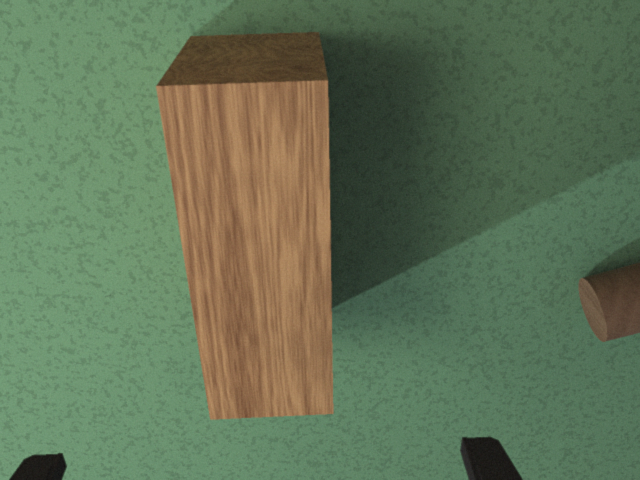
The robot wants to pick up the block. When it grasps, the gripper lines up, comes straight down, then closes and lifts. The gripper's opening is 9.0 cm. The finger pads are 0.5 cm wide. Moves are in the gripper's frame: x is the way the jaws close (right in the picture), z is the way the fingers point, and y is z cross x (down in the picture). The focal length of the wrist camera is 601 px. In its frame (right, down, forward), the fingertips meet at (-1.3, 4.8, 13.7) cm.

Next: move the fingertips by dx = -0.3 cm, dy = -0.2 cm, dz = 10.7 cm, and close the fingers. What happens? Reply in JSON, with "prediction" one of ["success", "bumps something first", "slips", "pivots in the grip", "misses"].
{"prediction": "success"}
